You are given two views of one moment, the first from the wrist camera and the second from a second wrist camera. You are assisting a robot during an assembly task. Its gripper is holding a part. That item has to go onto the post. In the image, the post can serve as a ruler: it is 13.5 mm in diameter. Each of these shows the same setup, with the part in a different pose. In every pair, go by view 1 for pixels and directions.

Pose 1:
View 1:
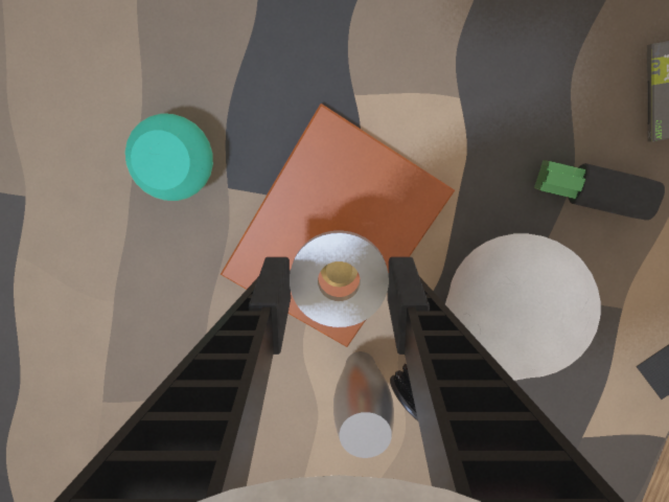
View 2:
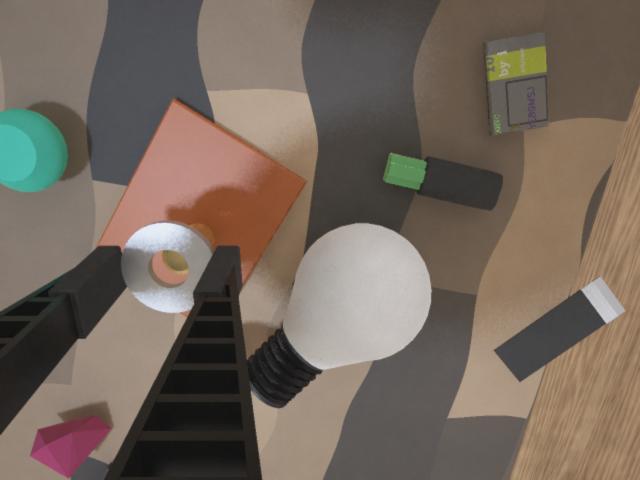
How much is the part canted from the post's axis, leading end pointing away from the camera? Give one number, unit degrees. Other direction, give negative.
-1
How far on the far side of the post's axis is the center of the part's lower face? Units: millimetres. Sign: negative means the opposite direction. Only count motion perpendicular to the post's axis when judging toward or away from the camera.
0.0
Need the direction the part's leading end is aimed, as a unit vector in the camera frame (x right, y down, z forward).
[0.01, -0.29, 0.96]
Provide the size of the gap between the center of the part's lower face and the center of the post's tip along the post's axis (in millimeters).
7.6 mm

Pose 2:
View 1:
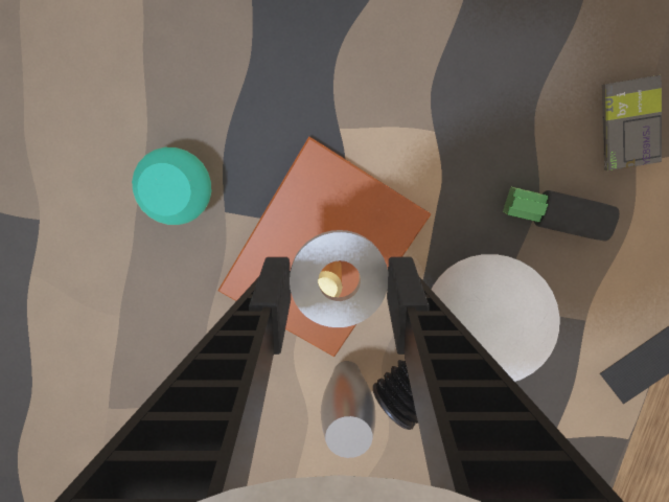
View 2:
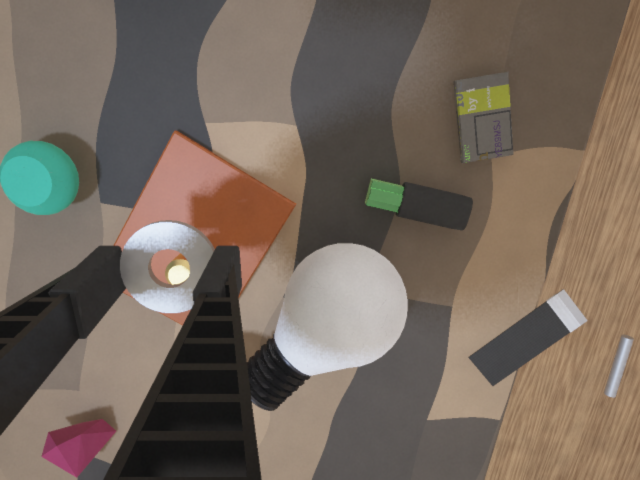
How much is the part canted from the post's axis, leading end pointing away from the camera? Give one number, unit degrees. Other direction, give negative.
0
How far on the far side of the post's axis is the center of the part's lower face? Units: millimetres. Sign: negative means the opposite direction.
-12.8
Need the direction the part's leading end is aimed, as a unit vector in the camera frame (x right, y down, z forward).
[-0.08, -0.25, 0.97]
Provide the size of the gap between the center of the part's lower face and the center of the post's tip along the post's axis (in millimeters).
25.2 mm

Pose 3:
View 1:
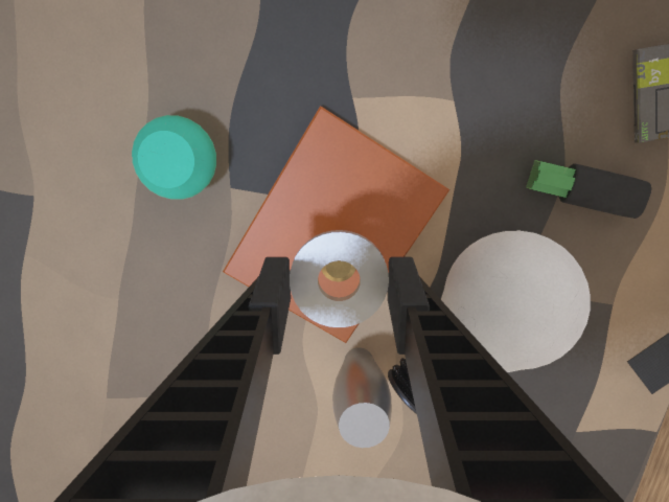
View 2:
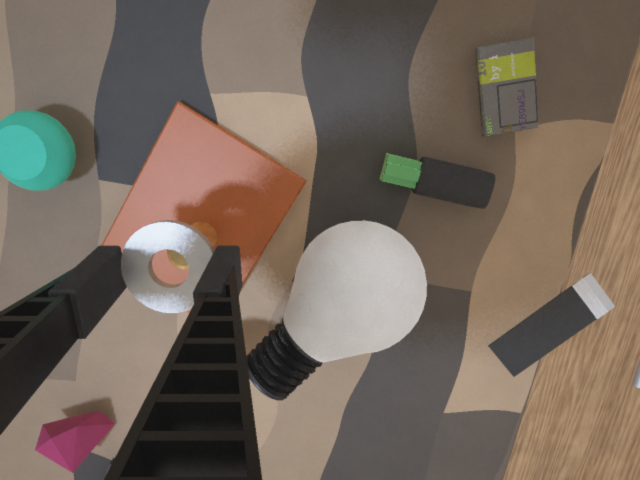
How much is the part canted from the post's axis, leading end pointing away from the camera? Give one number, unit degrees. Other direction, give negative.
0
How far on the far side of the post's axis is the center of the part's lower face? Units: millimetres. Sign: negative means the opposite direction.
0.1
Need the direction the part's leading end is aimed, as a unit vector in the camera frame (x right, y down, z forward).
[0.00, -0.25, 0.97]
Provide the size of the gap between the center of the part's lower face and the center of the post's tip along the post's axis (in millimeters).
14.4 mm

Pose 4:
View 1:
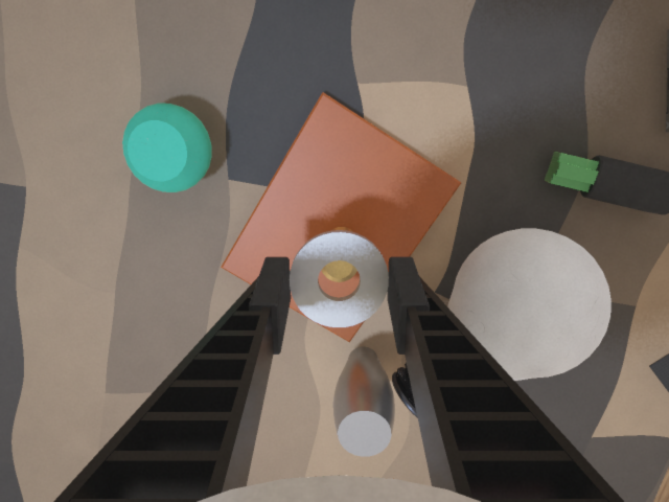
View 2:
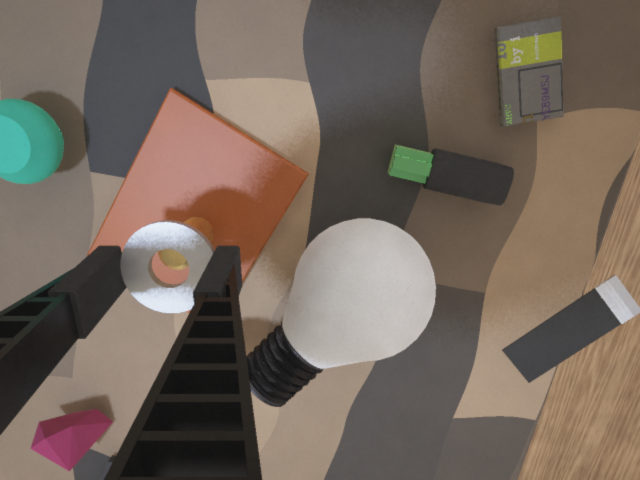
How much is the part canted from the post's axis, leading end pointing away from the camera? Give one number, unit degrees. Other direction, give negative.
3
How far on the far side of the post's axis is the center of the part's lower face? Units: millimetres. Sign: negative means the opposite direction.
3.0
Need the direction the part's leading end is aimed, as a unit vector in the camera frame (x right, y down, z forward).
[-0.02, -0.25, 0.97]
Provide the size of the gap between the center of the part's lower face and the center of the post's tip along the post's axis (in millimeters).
3.6 mm

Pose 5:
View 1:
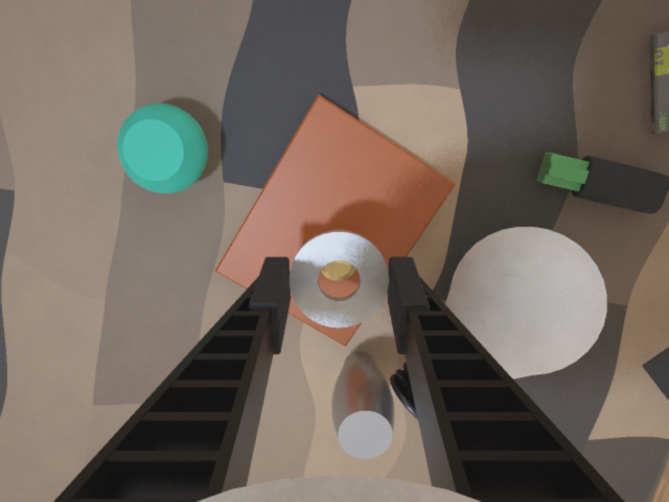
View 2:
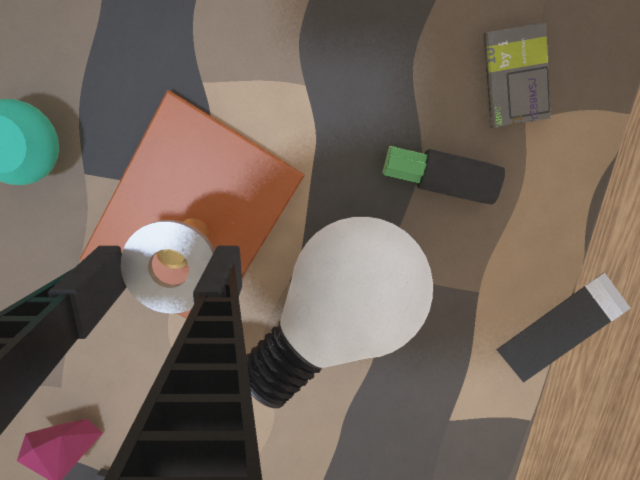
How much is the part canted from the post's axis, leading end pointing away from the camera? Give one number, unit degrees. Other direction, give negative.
1
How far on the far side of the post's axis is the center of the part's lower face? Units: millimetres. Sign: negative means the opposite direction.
4.1
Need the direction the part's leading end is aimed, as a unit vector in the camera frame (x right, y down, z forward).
[-0.01, -0.23, 0.97]
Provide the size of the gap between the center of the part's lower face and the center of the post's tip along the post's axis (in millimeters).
2.7 mm
